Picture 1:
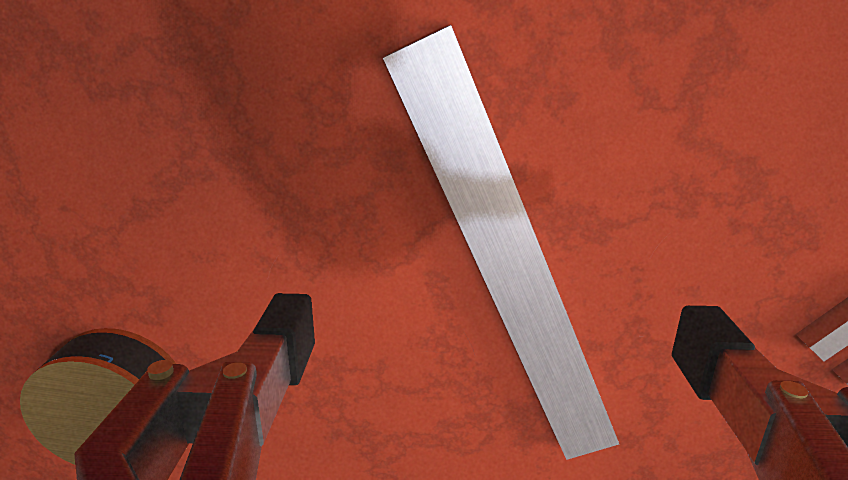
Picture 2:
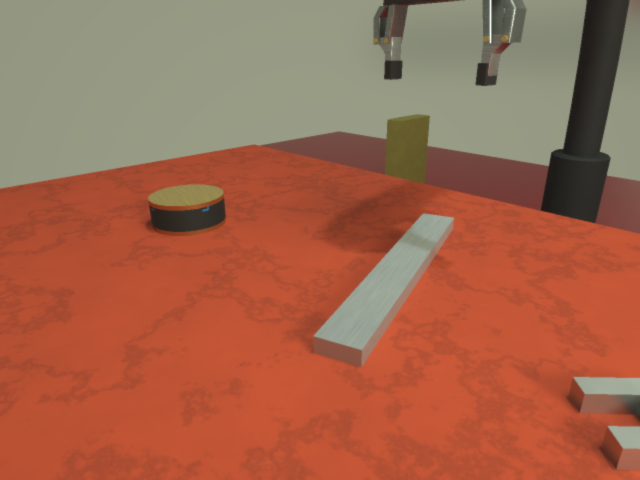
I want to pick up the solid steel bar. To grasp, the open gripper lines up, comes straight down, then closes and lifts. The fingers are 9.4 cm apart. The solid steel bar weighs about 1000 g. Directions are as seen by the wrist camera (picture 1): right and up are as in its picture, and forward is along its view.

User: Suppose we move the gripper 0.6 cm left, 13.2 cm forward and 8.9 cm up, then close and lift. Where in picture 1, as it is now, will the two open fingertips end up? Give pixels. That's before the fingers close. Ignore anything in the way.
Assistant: [354, 106] and [540, 109]

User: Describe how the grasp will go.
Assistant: It swings in the fingers, since they grip too far from its center of mass.

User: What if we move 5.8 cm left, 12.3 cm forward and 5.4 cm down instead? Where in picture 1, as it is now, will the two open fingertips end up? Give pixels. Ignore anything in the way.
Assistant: [246, 393] and [437, 400]

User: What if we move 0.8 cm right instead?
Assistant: [342, 321] and [705, 332]

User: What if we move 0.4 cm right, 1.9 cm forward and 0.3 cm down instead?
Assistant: [339, 320] and [657, 330]

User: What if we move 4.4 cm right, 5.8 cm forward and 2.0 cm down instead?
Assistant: [465, 352] and [723, 360]

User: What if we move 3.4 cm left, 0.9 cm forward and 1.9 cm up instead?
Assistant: [198, 248] and [536, 257]

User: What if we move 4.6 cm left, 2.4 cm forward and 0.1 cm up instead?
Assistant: [178, 304] and [484, 313]

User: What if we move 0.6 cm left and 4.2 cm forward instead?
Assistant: [321, 301] and [600, 310]

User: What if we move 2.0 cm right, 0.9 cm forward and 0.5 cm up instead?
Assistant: [392, 298] and [733, 308]
